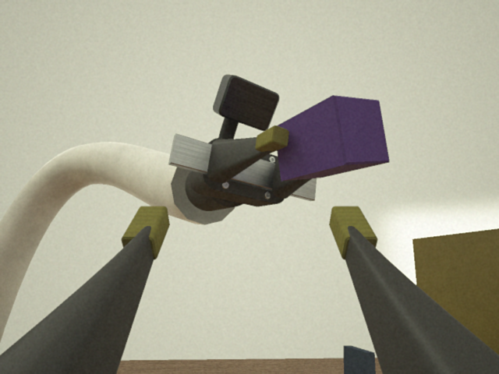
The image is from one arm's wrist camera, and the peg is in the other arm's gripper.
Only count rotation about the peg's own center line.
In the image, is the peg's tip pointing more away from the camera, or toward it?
toward
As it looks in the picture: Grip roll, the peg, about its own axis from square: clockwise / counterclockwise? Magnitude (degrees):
17.5° counterclockwise
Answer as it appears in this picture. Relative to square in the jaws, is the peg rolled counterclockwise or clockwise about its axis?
counterclockwise
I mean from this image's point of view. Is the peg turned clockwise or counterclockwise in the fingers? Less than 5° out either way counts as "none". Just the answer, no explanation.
counterclockwise
